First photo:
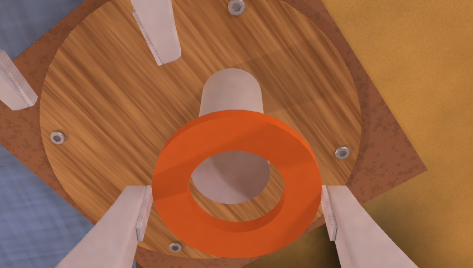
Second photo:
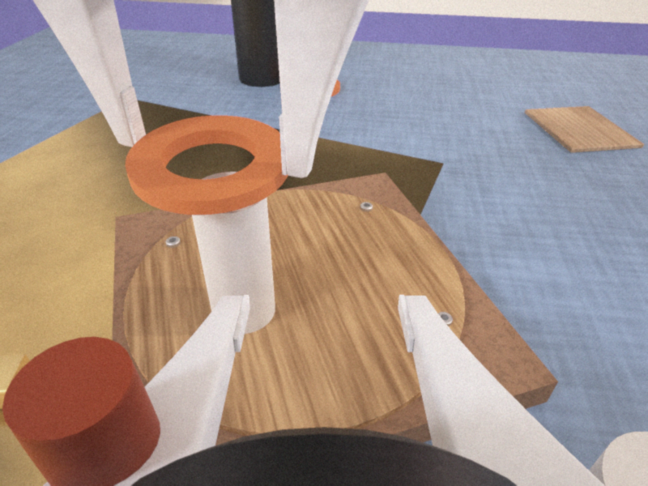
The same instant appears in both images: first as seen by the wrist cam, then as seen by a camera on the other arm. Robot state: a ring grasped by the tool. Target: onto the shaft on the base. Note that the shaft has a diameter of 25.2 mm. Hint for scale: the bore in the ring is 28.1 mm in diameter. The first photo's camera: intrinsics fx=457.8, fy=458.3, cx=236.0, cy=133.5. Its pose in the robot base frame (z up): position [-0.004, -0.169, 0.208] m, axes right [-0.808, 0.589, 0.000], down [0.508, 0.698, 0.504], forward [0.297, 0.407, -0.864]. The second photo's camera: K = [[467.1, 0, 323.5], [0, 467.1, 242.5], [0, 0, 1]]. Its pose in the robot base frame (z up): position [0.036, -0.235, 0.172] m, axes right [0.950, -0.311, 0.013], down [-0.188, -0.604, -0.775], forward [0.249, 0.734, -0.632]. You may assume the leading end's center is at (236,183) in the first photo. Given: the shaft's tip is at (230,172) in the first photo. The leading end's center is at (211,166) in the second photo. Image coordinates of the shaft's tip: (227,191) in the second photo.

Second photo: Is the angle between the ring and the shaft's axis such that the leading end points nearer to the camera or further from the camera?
Further

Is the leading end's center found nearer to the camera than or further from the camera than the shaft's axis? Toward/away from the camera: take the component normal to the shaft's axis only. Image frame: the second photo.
Nearer

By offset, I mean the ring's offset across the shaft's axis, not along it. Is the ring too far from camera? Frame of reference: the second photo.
No

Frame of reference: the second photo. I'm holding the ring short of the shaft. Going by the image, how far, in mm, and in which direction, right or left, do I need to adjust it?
3.7 mm, right

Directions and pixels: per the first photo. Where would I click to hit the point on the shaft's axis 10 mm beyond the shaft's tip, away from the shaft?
(230,192)

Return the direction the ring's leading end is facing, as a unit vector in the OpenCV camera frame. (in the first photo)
[0.03, -0.46, 0.89]

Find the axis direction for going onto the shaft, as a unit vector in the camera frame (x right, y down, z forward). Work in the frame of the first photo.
[0.00, -0.50, 0.86]

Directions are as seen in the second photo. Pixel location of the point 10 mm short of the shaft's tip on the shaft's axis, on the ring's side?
(223,164)

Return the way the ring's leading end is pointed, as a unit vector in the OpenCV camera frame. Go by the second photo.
[-0.02, 0.74, 0.67]

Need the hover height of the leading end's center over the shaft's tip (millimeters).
10.9 mm

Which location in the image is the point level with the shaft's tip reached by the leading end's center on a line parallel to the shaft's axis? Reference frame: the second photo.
(216,196)

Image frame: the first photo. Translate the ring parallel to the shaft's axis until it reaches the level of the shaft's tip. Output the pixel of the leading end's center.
(236,163)

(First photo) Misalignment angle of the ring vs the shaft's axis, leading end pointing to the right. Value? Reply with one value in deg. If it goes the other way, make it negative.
1

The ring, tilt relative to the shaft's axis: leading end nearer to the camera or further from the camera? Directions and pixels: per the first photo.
Further

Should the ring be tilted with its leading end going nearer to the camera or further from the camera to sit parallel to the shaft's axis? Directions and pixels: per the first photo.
Nearer
